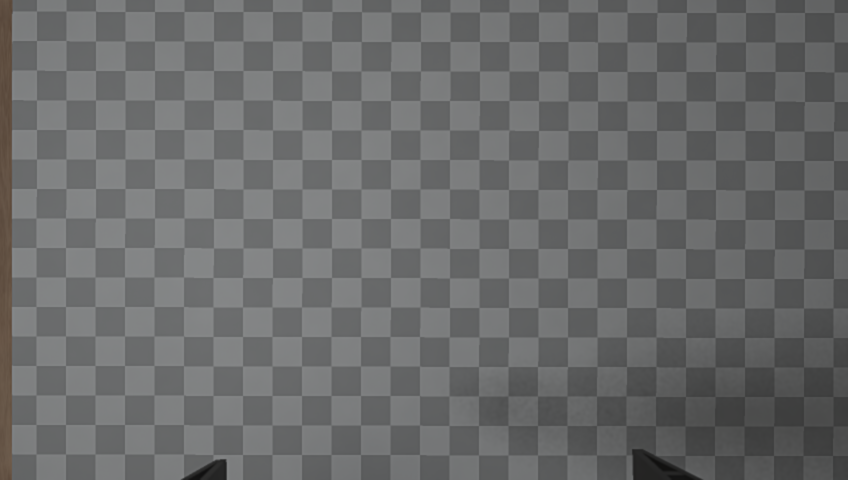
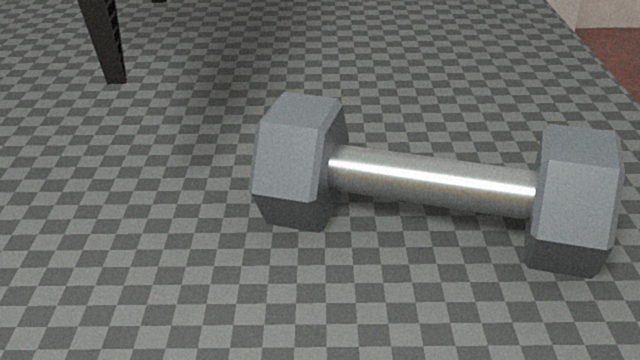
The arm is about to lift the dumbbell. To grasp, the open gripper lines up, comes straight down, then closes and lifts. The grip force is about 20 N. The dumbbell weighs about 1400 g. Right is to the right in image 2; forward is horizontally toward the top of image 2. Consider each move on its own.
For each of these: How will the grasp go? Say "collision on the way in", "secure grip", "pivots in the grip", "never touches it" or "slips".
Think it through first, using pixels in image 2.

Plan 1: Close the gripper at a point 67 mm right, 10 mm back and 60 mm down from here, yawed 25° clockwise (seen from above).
Open fingertips: (226, 200) and (316, 106)
Their height above the table: 31 mm
Way in: clear.
The fingers overlap it by 30 mm from their tips.
They meet a corner or a slope.
That's too steep for friction to hold.
Answer: slips

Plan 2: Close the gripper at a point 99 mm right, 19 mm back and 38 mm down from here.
Open fingertips: (330, 75) and (341, 174)
Their height above the table: 54 mm
Way in: clear.
The fingers overlap it by 8 mm from their tips.
They meet a corner or a slope.
That's too steep for friction to hold.
Answer: slips

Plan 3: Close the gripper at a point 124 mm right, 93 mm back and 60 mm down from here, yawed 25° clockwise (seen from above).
Open fingertips: (352, 321) and (430, 178)
Their height above the table: 31 mm
Way in: a finger hits the dumbbell at (440, 161).
Answer: collision on the way in

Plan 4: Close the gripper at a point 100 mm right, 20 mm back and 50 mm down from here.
Open fingertips: (333, 95) and (344, 199)
Their height above the table: 41 mm
Way in: clear.
The fingers overlap it by 20 mm from their tips.
They meet a corner or a slope.
That's too steep for friction to hold.
Answer: slips

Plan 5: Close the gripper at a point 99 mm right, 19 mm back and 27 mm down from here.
Open fingertips: (331, 57) and (342, 153)
Their height above the table: 65 mm
Way in: clear.
Between the pads: nothing. They close 3 mm short of it.
Answer: never touches it
